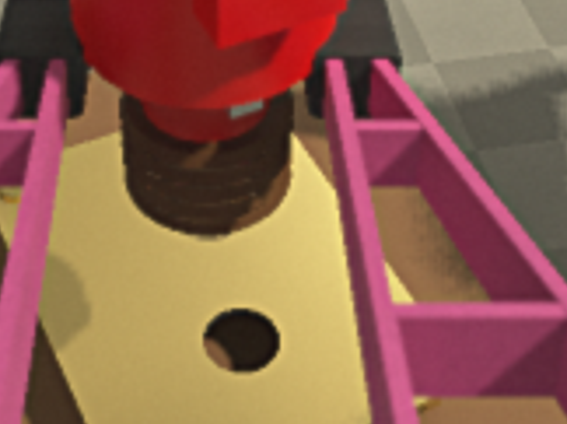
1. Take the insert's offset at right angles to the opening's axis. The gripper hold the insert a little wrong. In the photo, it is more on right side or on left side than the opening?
Left side
